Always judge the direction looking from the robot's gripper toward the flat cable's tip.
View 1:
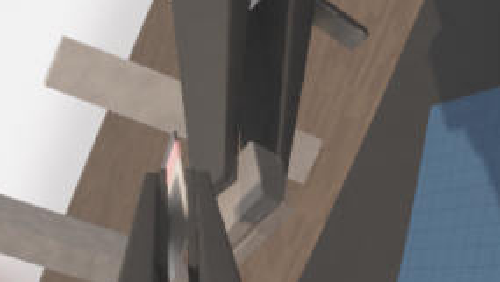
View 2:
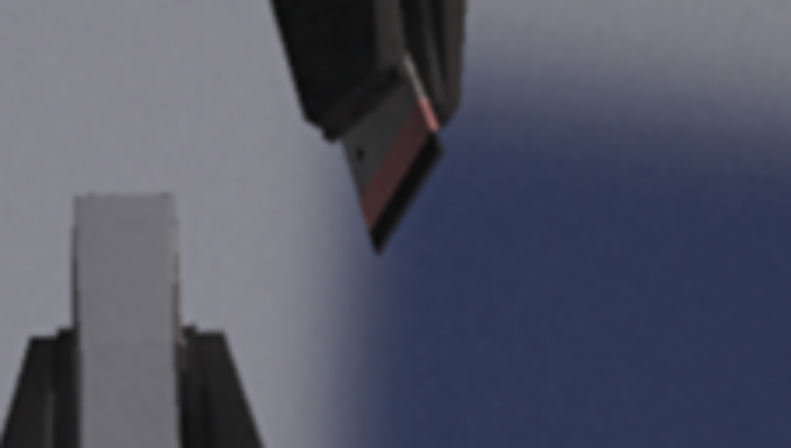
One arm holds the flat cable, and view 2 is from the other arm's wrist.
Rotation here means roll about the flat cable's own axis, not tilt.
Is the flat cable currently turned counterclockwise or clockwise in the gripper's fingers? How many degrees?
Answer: 15 degrees clockwise
